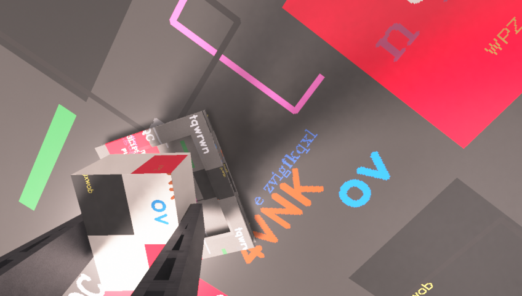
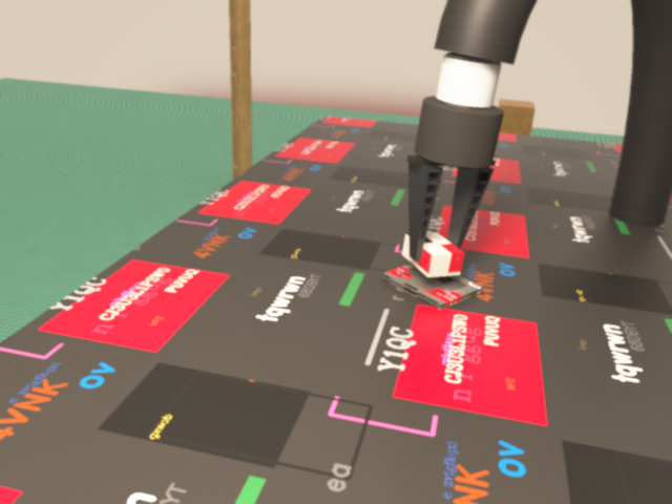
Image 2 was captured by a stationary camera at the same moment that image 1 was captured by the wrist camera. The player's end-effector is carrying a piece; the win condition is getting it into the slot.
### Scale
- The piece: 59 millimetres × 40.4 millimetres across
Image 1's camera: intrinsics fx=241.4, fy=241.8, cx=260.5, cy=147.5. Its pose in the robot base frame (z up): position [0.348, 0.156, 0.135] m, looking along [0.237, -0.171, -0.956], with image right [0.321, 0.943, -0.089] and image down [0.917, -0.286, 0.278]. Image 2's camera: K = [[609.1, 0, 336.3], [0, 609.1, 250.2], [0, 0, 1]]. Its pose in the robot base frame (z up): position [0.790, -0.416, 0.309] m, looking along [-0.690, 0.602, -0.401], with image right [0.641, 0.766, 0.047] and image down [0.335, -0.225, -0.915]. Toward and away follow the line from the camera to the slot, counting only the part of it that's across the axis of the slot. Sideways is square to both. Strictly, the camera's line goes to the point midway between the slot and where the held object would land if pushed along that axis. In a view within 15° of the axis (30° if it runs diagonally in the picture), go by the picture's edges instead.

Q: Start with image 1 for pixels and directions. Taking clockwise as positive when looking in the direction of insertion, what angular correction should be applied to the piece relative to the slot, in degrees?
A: -17°

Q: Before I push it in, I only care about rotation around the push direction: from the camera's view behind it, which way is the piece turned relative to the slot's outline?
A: Clockwise

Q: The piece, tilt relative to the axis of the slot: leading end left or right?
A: left

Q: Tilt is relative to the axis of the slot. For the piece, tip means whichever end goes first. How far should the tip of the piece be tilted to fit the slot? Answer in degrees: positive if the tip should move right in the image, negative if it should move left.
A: +4°

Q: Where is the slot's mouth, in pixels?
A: [176, 196]

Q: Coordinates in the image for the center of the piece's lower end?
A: [159, 205]

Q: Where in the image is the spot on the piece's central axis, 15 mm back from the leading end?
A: [146, 222]

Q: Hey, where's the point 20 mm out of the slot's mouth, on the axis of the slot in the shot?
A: [160, 214]

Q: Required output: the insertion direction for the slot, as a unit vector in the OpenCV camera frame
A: [0.09, -0.28, 0.96]

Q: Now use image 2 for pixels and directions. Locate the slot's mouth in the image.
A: [431, 279]

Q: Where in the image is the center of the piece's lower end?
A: [430, 264]

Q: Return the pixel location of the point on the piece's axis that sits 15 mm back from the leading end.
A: [432, 252]

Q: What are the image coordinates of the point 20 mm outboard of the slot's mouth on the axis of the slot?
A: [433, 263]

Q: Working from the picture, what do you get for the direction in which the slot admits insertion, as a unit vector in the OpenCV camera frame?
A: [-0.05, 0.91, 0.40]

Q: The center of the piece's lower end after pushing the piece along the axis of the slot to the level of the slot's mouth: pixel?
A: [428, 278]

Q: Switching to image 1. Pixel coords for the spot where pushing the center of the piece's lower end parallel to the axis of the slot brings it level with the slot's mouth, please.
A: [173, 191]

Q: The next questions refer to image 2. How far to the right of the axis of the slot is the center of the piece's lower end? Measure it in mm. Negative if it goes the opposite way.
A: -3.3

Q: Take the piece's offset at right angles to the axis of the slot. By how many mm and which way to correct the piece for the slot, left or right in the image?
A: 3.3 mm right
